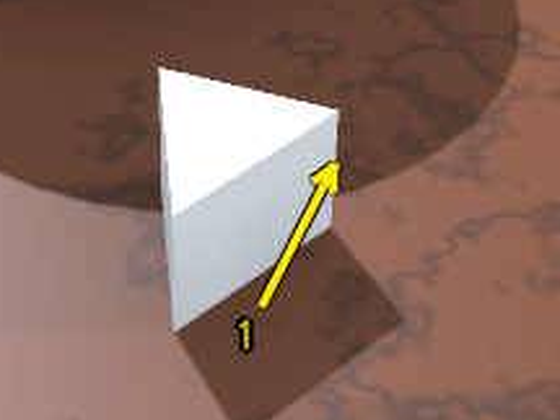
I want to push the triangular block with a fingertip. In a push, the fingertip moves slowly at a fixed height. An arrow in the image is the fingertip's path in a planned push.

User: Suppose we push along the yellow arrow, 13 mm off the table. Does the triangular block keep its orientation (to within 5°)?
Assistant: No
